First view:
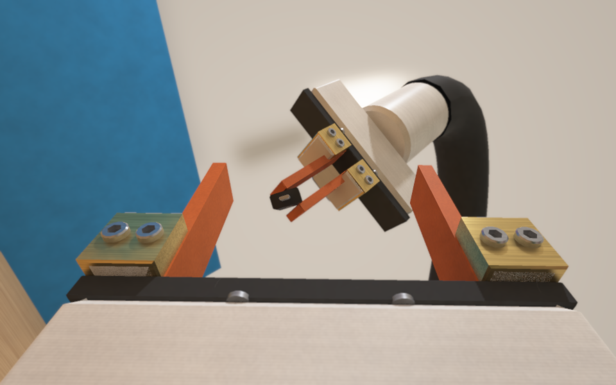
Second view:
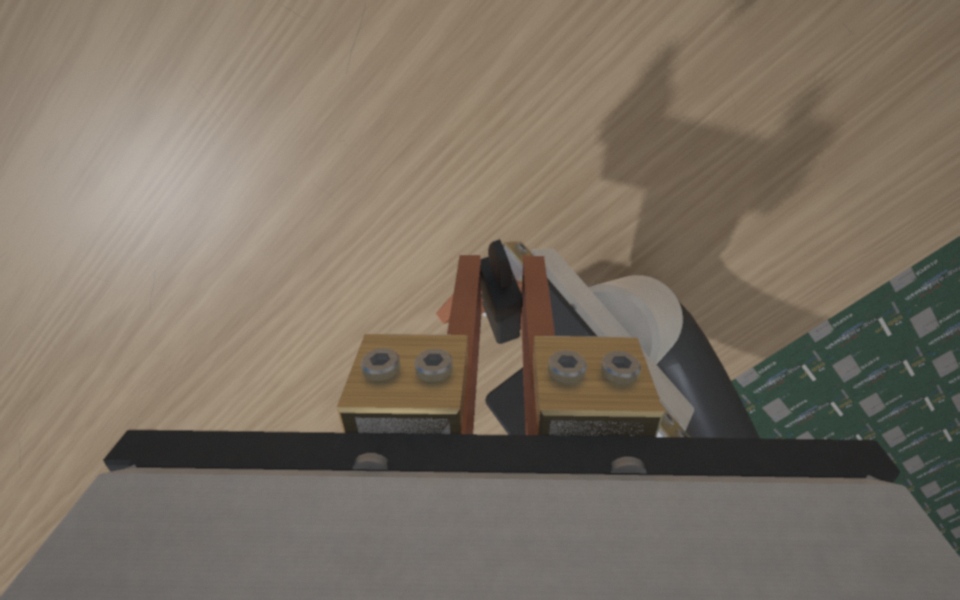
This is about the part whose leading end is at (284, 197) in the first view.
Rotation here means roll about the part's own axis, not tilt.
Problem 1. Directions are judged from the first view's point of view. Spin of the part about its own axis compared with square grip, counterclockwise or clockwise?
clockwise
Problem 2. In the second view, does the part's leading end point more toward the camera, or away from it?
away
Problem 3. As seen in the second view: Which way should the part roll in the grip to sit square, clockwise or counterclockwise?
clockwise
